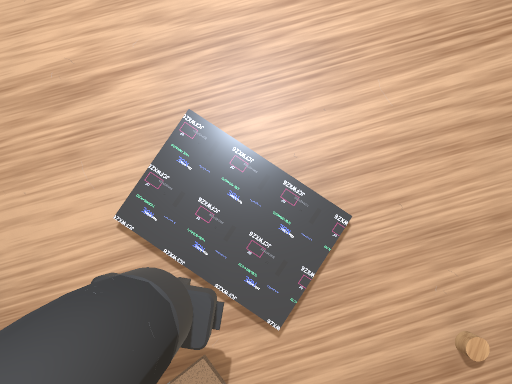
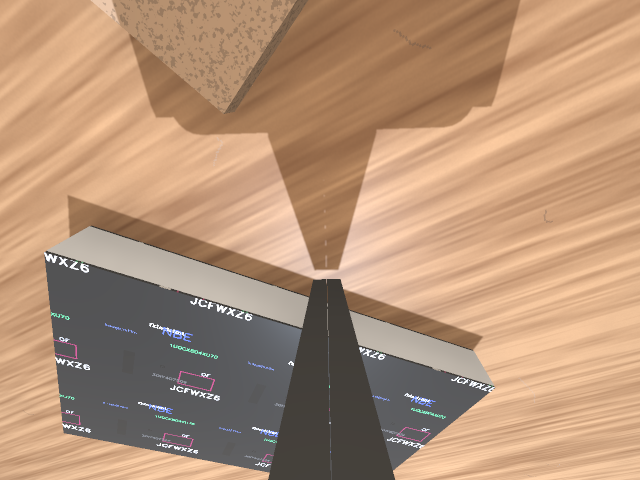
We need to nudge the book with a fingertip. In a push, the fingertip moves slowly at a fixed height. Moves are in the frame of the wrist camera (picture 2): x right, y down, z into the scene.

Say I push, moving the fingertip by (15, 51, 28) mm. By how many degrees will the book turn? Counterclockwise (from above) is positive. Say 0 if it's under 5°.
-21
